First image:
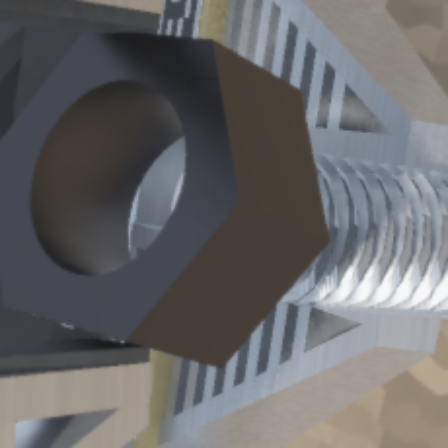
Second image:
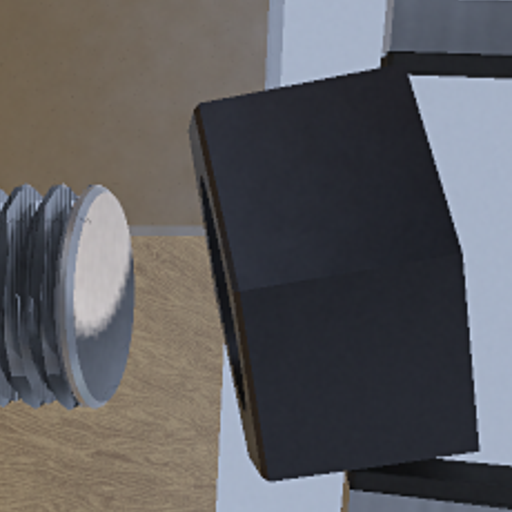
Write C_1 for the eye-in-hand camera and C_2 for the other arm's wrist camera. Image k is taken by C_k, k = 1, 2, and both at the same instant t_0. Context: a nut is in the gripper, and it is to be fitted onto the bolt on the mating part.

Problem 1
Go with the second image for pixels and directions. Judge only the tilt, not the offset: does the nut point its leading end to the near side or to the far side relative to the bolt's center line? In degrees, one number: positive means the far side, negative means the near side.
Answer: -15
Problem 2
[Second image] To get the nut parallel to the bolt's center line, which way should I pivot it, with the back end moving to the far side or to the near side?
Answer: near side
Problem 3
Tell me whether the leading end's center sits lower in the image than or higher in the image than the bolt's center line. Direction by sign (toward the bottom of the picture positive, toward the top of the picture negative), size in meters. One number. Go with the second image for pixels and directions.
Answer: 0.000
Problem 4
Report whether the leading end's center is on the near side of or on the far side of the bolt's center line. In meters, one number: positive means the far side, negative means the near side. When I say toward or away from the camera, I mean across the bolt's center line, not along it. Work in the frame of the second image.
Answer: 0.005
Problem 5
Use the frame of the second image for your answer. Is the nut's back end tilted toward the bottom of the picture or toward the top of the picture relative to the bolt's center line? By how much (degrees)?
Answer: up, 11°
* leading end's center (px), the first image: (201, 216)
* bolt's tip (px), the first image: (211, 218)
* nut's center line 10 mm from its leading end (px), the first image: (106, 177)
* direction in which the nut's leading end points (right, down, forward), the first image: [0.62, 0.25, 0.74]
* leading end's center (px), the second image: (222, 293)
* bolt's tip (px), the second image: (105, 297)
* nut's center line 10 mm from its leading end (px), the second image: (419, 259)
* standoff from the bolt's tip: 0.005 m
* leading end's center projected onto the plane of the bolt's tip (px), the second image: (134, 291)
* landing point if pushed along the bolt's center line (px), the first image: (255, 223)
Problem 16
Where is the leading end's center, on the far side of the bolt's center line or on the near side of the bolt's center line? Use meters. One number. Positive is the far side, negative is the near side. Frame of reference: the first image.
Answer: -0.005
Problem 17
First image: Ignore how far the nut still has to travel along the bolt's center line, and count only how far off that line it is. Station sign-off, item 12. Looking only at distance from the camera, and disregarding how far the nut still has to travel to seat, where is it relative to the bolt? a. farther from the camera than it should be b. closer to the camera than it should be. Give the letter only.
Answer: b
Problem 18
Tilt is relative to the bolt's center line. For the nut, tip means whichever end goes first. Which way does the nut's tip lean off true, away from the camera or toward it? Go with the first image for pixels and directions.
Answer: Away
